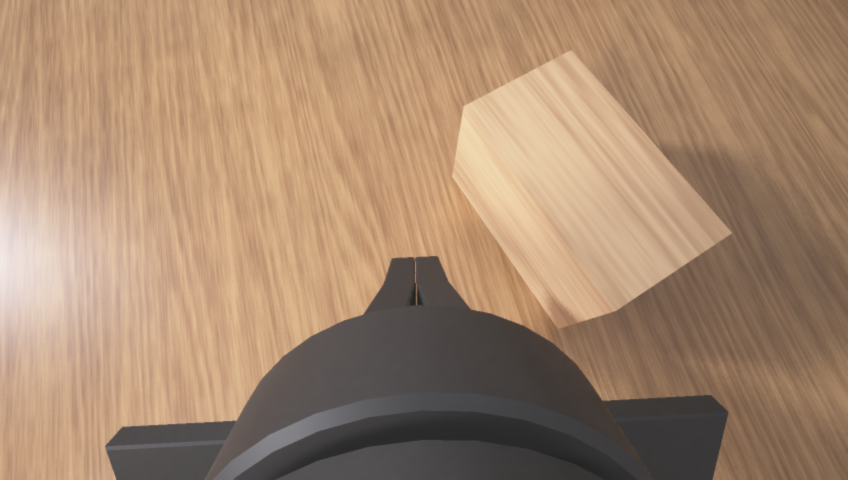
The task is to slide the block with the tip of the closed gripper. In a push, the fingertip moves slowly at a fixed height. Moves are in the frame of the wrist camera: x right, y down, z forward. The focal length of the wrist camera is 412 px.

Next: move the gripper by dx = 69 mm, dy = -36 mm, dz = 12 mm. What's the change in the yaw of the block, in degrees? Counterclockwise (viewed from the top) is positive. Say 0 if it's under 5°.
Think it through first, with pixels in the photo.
The push goes from (415, 277) to (571, 192).
In the photo, it goes mostly right.
The center of mass is at (564, 198). Projected to the push's height, it's at (571, 190).
The push's line passes through the center of mass.
Pushing right, through the center of mass, slides it with almost no turn.
Answer: 0

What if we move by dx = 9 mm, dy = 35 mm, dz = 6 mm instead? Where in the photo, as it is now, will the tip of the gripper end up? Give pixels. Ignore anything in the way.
(436, 358)

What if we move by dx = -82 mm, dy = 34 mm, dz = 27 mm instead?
(245, 342)
